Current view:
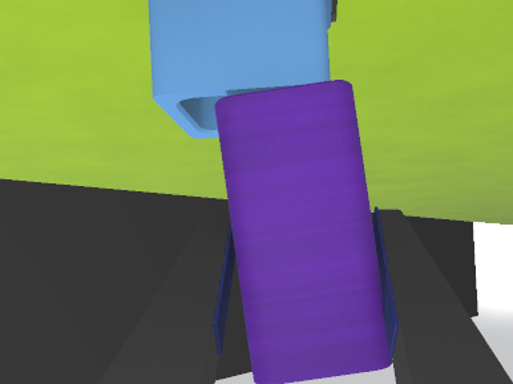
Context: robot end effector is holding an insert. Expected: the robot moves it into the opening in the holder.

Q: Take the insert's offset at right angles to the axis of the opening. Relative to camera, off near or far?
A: Near
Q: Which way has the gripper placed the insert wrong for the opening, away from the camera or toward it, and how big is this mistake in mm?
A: Toward the camera, 16 mm.
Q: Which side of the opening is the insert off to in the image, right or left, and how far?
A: Right, 8 mm
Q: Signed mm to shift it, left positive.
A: 8 mm
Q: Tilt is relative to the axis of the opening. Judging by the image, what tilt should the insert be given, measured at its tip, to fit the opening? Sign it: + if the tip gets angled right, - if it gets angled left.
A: 5.3°
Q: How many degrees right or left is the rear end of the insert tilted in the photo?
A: 5.3° right.
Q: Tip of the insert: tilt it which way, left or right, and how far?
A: 5.3° to the right
